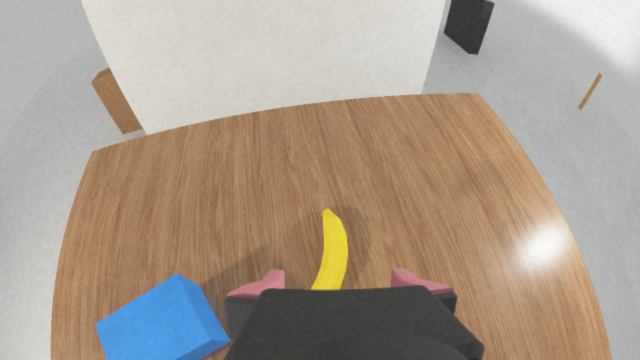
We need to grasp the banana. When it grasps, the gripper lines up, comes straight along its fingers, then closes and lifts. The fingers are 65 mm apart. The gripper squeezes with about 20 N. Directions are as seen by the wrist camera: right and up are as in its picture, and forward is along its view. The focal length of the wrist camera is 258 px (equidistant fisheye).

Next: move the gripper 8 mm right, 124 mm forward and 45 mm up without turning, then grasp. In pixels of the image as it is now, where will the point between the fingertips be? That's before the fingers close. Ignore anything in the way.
(338, 197)

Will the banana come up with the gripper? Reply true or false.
false

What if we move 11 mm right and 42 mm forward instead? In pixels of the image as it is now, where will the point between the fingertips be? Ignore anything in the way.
(349, 263)

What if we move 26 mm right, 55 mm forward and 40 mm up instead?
(366, 210)

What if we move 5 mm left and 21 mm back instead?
(330, 300)

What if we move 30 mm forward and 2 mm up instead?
(335, 266)

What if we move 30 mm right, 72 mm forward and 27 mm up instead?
(367, 222)

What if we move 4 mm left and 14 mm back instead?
(332, 295)

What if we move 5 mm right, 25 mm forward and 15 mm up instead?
(343, 251)

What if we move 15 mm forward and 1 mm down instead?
(336, 277)
